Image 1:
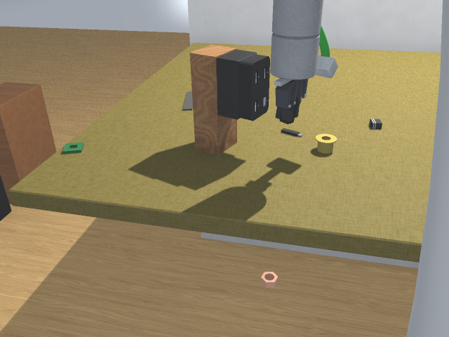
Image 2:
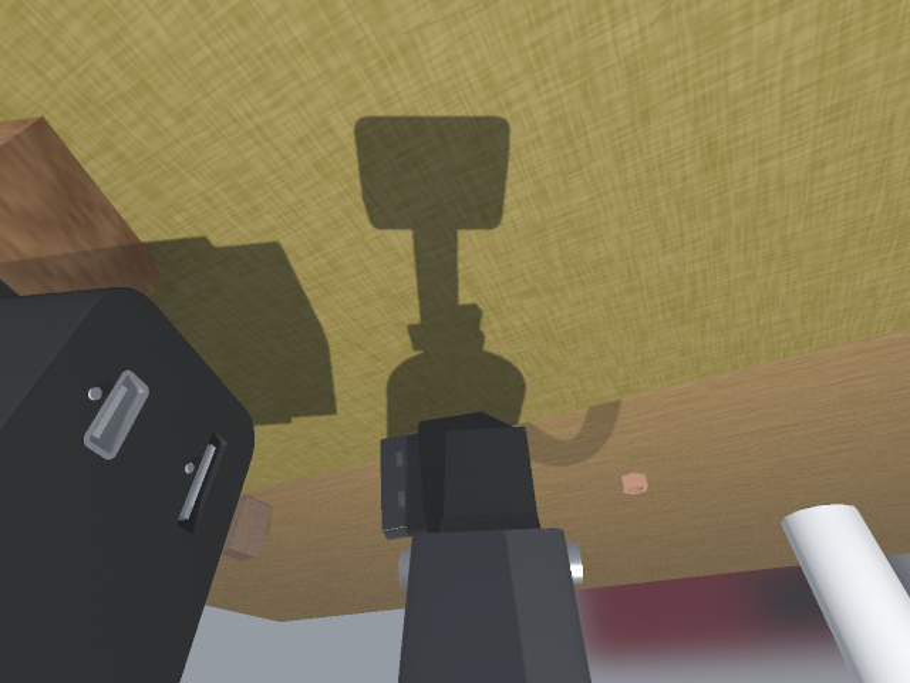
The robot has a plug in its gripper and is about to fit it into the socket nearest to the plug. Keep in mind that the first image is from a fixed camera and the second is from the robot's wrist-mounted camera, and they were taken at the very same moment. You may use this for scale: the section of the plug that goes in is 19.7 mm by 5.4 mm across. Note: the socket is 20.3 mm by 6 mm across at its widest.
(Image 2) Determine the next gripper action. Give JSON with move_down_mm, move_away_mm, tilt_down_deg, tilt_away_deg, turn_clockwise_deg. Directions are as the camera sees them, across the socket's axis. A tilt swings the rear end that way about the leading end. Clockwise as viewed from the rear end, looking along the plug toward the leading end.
{"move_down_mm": -3.3, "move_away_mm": -2.1, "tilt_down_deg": 6, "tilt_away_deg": -5, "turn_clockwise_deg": -1}
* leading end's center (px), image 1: [277, 111]
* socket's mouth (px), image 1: [256, 106]
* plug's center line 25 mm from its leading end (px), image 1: [291, 116]
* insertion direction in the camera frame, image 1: [-0.83, -0.26, 0.49]
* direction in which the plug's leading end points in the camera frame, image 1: [-0.80, -0.39, 0.45]
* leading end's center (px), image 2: [383, 487]
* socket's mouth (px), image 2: [204, 479]
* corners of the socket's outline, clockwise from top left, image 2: [213, 430], [227, 443], [193, 534], [176, 524]
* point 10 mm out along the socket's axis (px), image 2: [249, 477]
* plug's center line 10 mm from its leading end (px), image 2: [431, 479]
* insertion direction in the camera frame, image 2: [-0.99, 0.08, 0.08]
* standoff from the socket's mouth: 38 mm
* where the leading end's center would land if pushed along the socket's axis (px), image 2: [208, 495]
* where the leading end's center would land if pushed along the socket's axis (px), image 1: [255, 106]
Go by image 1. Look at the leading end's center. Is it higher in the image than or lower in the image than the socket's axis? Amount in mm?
higher, 1 mm
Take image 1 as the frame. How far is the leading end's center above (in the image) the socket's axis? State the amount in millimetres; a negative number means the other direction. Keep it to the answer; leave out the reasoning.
1
